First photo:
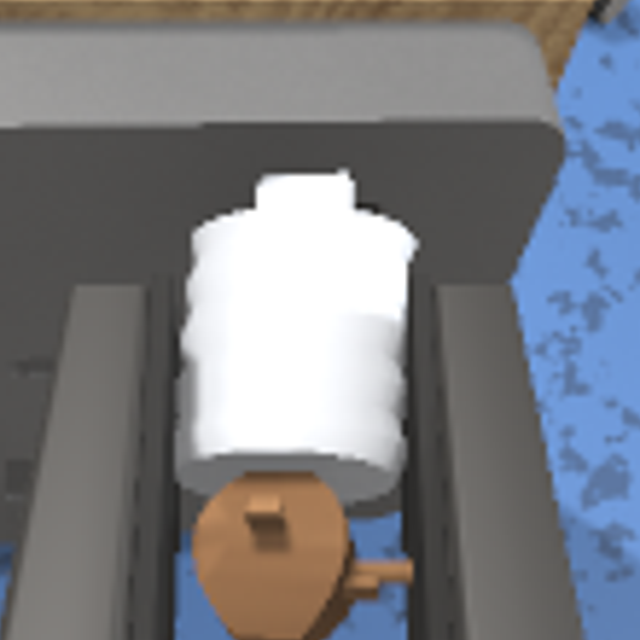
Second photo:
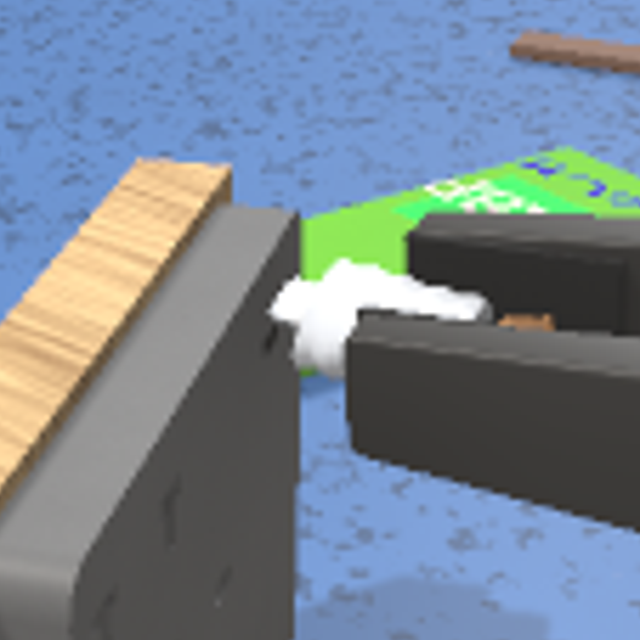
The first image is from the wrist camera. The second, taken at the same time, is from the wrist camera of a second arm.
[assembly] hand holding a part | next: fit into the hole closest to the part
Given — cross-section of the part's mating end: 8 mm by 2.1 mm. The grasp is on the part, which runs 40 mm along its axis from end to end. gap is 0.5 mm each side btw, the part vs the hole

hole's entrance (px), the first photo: [329, 216]
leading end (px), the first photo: [307, 180]
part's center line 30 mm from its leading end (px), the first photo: [281, 519]
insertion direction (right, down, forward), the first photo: [-0.13, -0.83, 0.54]
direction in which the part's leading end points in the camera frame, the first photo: [0.07, -0.87, 0.49]
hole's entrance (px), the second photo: [269, 342]
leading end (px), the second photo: [278, 300]
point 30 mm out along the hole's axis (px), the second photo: [489, 365]
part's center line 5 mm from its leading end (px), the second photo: [313, 310]
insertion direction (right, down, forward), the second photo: [-0.92, -0.09, 0.39]
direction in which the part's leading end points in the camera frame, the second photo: [-0.83, -0.25, 0.50]
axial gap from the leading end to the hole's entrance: 2.0 mm
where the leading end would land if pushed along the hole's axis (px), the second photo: [264, 299]
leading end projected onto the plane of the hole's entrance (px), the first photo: [303, 161]
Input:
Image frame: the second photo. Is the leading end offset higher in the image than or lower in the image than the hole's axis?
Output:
higher
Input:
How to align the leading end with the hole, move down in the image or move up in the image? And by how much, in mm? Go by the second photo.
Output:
down, 5.6 mm
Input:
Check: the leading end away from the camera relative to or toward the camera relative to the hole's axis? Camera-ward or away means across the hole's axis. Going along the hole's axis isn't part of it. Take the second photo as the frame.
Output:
toward
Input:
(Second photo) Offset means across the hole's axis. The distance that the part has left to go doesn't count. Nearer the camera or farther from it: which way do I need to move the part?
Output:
Farther from it.
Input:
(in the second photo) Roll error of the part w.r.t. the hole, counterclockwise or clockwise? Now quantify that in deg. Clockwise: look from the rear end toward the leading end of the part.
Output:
counterclockwise, 17 degrees
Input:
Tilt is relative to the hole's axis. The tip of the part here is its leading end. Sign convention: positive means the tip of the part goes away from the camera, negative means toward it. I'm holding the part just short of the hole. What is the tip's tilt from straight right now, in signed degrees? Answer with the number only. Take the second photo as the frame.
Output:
8
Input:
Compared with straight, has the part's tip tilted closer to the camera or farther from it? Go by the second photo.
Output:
Farther from the camera.
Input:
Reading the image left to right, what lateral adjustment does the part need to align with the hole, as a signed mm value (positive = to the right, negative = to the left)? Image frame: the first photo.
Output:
+1.4 mm
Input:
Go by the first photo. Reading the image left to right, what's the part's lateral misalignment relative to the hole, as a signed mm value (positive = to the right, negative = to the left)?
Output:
-1.4 mm
